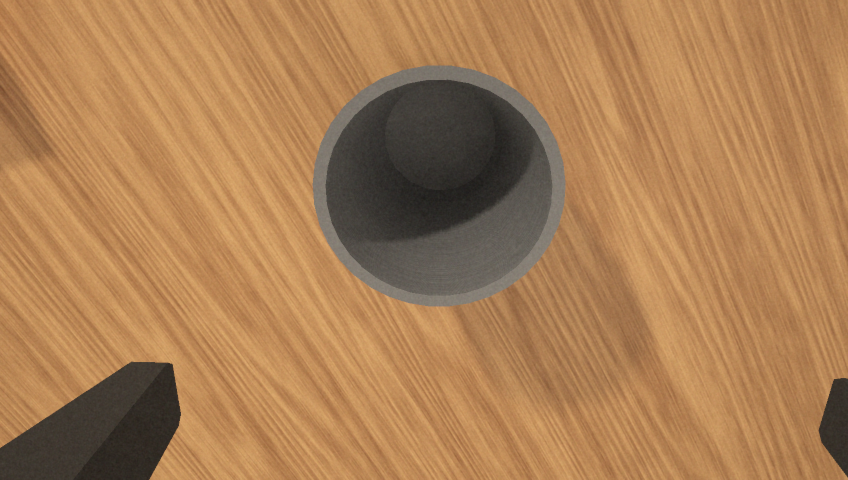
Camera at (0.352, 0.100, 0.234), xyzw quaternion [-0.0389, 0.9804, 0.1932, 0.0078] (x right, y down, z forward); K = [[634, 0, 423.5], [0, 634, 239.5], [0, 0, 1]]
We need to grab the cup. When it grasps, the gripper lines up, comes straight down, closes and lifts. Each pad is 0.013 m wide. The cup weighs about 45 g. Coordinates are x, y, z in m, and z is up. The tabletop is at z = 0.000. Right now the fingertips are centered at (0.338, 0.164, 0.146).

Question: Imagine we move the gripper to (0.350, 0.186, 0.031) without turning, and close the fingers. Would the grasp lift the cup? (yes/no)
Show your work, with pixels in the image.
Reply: Open fingertips: (276, 244) and (586, 250)
Their height above the table: 0.031 m
Way in: clear.
The fingers overlap it by 0.041 m from their tips.
They meet a corner or a slope.
That's too steep for friction to hold.
Answer: no

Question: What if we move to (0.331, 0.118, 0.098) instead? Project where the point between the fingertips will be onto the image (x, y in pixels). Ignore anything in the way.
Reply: (535, 80)

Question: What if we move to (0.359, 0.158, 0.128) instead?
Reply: (385, 305)
